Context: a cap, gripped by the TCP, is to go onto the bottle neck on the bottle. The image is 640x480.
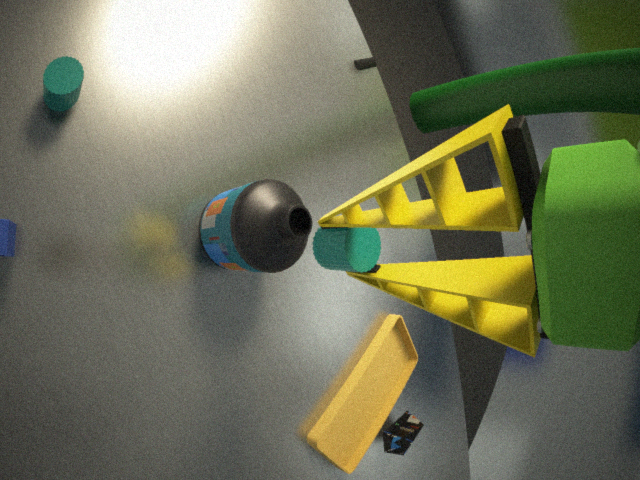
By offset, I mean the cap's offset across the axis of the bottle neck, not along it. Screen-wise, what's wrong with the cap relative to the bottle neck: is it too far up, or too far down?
It's too far down on the screen.
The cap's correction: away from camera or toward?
Toward the camera.
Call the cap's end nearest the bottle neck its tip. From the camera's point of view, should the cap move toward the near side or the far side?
Toward the near side.
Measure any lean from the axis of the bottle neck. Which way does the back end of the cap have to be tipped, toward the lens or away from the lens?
Away from the lens
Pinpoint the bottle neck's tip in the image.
[300, 222]
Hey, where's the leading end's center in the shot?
[331, 246]
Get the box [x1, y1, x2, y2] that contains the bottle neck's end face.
[287, 205, 312, 239]
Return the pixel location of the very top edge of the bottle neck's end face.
[298, 205]
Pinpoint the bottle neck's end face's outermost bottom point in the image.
[301, 239]
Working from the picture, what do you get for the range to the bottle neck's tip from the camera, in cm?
18.7 cm
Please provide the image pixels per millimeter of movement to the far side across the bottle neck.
1.3
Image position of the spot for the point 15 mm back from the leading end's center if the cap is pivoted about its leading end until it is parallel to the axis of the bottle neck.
[352, 245]
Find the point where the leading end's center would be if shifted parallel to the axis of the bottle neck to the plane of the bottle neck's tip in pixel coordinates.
[309, 246]
